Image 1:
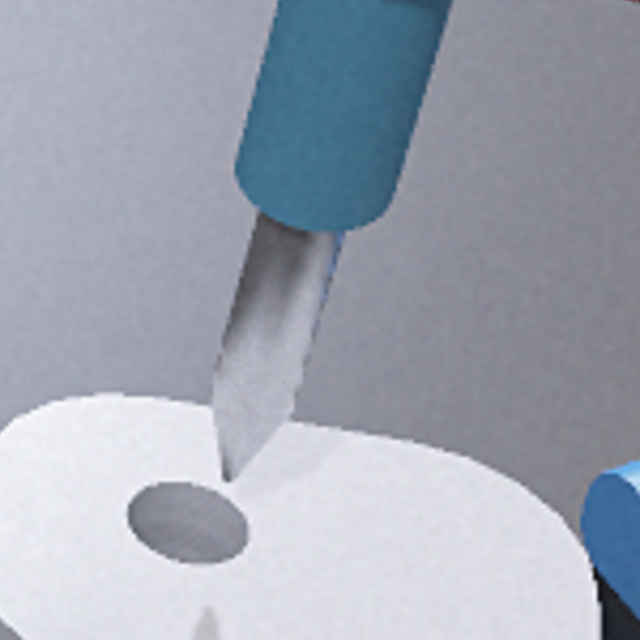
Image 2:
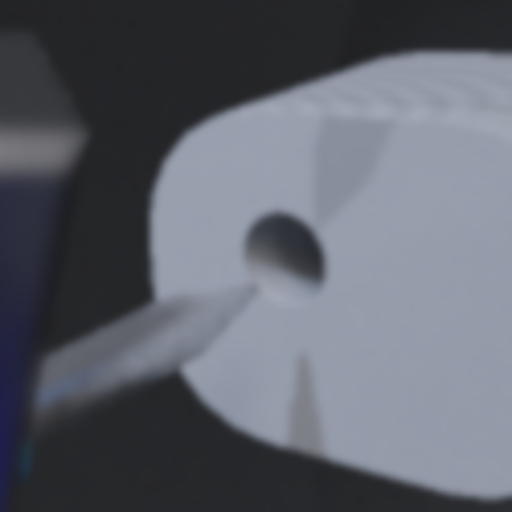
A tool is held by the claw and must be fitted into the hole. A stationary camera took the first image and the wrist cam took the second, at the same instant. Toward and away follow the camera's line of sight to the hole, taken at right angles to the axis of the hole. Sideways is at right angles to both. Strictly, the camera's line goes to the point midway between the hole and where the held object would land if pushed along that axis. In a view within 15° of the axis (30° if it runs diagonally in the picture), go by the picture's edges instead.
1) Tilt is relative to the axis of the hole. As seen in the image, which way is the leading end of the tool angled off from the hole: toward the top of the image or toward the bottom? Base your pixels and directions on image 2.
top
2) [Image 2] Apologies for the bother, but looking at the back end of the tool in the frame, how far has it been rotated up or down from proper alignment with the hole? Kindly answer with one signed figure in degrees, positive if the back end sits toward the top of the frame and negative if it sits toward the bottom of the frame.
-4°
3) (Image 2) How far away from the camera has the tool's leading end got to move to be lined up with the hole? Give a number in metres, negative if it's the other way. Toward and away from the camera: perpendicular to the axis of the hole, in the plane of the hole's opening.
0.0011
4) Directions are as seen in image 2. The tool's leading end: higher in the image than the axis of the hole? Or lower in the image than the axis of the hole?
lower
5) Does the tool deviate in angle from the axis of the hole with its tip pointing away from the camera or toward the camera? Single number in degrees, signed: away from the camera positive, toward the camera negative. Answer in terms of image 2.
-3
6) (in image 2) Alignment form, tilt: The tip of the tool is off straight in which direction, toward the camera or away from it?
The tip is off straight by 3° toward the camera.
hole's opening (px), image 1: [188, 523]
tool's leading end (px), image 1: [228, 478]
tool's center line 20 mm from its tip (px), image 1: [286, 274]
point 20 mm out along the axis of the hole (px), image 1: [251, 307]
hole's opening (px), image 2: [283, 259]
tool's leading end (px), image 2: [255, 289]
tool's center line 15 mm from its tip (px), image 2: [120, 359]
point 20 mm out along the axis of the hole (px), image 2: [108, 330]
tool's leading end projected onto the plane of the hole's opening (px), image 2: [300, 270]
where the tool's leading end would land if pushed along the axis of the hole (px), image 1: [211, 534]
